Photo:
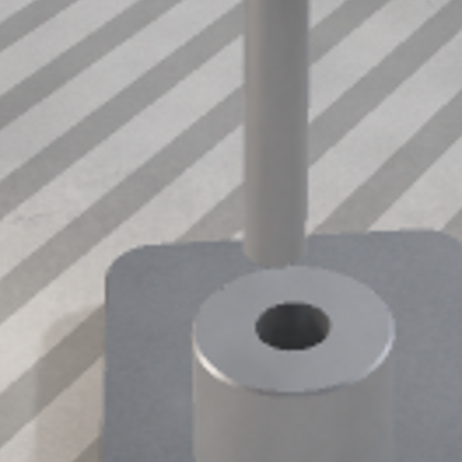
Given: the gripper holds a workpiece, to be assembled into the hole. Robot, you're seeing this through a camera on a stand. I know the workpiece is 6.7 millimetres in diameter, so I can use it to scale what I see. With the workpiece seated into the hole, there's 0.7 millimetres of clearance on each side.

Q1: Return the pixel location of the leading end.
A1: (274, 252)

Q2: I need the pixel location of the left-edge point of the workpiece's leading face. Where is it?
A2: (249, 252)

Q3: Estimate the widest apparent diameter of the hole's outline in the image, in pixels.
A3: 75

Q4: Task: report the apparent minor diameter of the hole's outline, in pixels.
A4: 48

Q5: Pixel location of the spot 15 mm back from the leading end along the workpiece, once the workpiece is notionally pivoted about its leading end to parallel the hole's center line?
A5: (272, 127)

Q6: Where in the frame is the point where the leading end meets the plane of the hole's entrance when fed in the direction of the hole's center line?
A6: (275, 330)

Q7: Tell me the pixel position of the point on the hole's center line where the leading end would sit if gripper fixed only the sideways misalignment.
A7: (292, 248)

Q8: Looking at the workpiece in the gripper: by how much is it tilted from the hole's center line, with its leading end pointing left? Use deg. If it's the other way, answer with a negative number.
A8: 1
